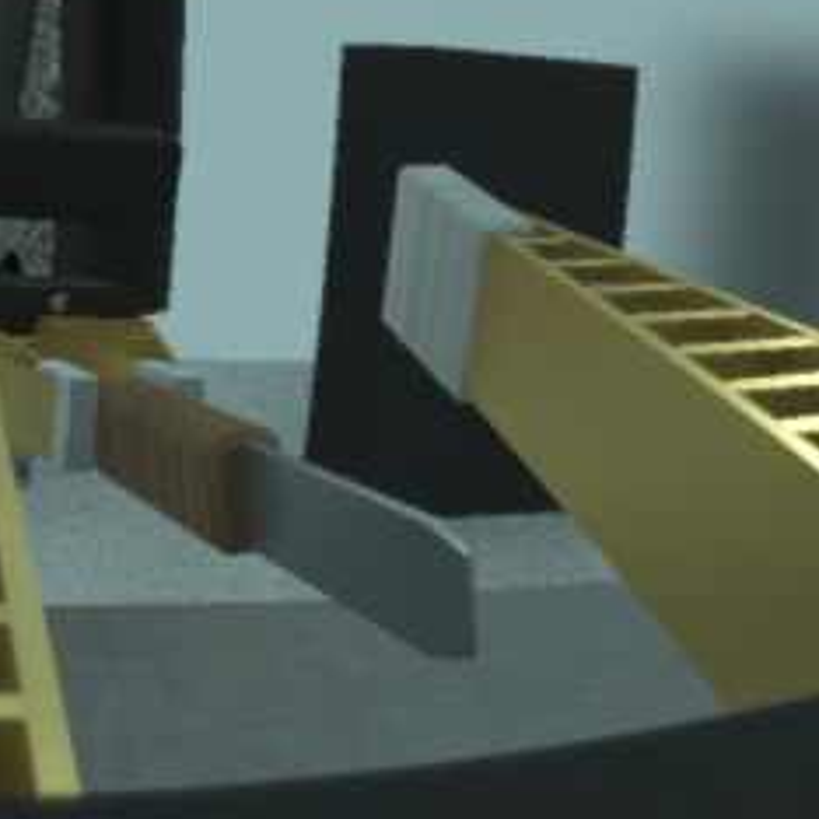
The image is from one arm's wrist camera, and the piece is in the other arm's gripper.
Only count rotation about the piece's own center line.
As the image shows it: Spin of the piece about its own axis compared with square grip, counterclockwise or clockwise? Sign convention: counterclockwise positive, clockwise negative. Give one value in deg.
11
